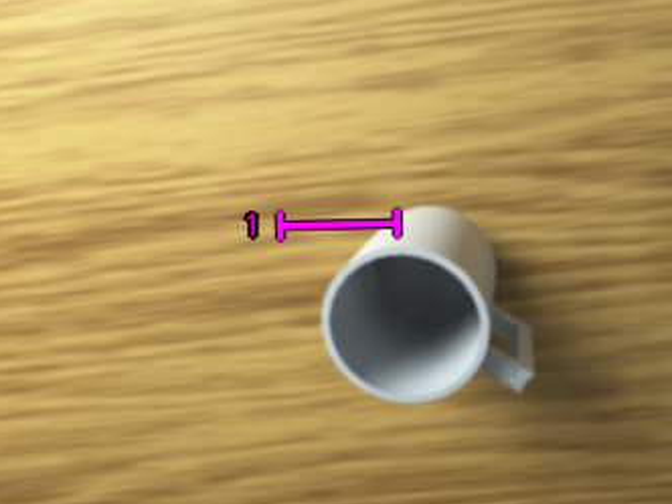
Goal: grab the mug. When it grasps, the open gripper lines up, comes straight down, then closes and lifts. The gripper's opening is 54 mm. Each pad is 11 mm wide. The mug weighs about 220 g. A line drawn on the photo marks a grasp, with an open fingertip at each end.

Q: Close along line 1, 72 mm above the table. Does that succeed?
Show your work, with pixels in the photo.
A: Open fingertips: (280, 225) and (397, 223)
Way in: a finger hits the mug at (406, 249).
Answer: No.
